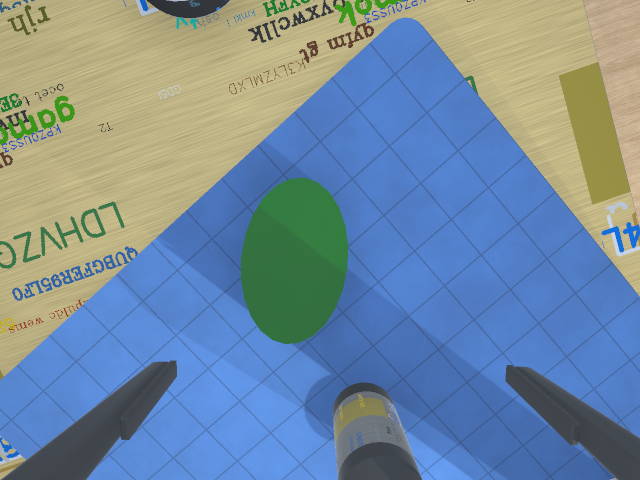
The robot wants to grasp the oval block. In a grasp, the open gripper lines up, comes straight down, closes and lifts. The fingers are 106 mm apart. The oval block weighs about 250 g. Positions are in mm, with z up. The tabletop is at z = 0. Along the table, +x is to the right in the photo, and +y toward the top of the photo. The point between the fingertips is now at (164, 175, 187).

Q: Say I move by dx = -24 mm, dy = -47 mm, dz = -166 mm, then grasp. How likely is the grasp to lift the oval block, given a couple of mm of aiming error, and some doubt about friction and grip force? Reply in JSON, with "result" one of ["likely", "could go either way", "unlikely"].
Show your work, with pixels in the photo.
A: Open fingertips: (223, 331) and (364, 333)
Their height above the table: 21 mm
Way in: clear.
The fingers overlap it by 22 mm from their tips.
They only catch its edge, so the first finger pushes it aside.
Answer: {"result": "unlikely"}

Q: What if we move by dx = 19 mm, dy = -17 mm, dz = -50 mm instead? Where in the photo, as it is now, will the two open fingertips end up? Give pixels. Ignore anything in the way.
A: (259, 356) and (492, 359)

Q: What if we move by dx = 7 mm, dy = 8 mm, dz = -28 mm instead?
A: (220, 317) and (490, 322)

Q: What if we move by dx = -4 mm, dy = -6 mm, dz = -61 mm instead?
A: (213, 324) and (435, 327)

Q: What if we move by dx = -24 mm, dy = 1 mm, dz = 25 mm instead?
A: (51, 406) and (459, 411)

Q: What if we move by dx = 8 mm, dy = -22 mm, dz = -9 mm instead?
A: (210, 416) and (511, 420)
